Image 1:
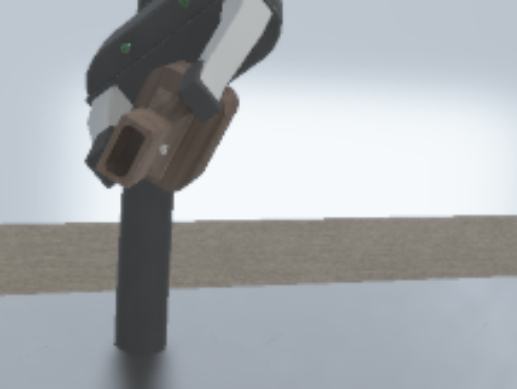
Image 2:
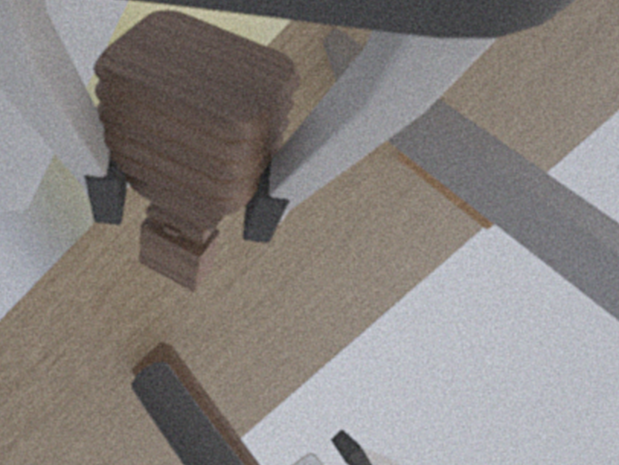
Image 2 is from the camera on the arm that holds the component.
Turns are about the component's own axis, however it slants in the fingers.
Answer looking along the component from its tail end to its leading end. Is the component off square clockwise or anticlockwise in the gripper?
Clockwise

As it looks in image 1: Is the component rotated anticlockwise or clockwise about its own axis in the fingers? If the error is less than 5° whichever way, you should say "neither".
Anticlockwise

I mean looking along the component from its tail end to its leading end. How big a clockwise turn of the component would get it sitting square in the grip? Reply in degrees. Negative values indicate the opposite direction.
-26
